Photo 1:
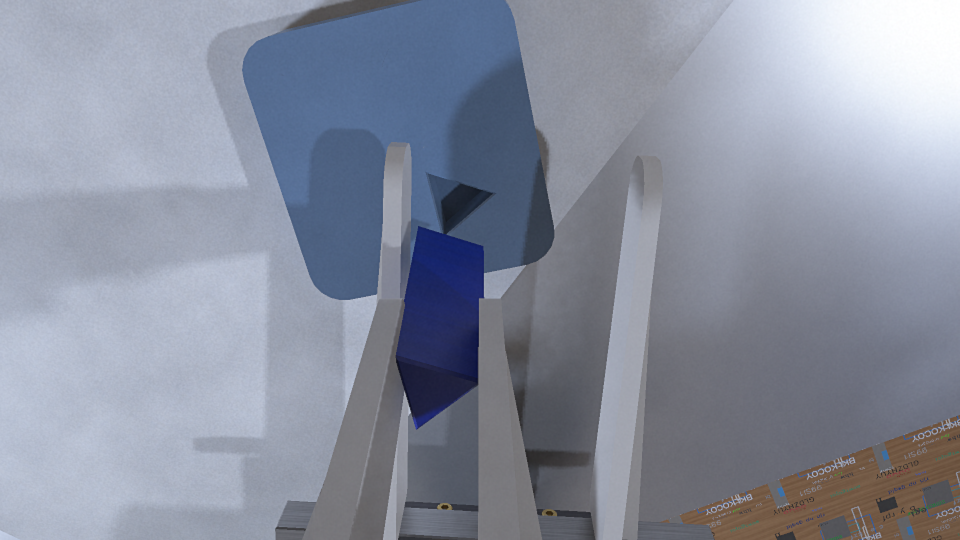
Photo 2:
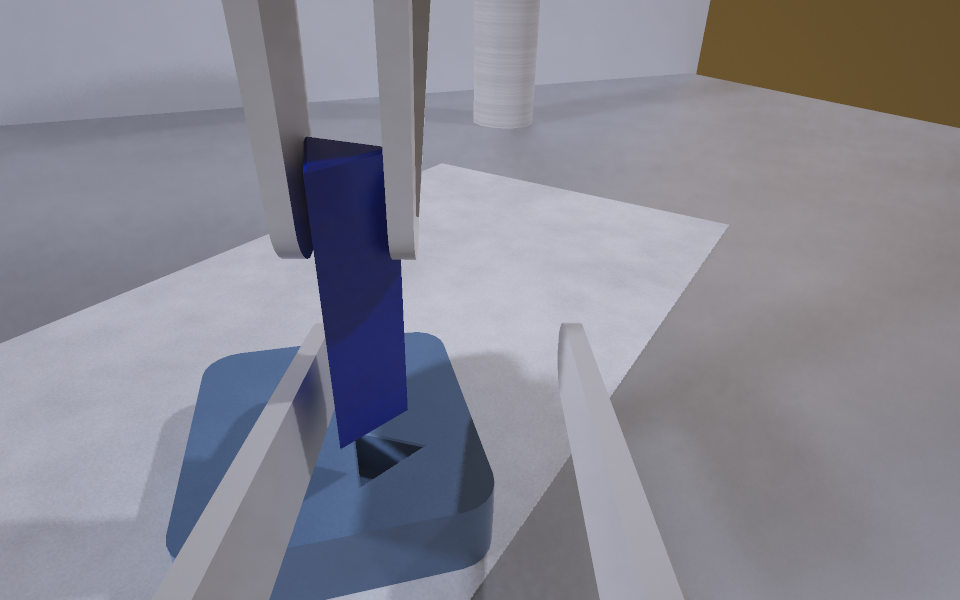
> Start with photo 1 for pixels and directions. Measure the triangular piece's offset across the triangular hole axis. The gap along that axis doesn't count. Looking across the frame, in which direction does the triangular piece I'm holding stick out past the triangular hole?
To the left.

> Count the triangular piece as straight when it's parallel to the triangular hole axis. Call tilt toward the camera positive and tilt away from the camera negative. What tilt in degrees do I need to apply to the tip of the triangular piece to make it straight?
-3°

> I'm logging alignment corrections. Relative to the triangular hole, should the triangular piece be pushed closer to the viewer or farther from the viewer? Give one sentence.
It should be pushed closer to the viewer.
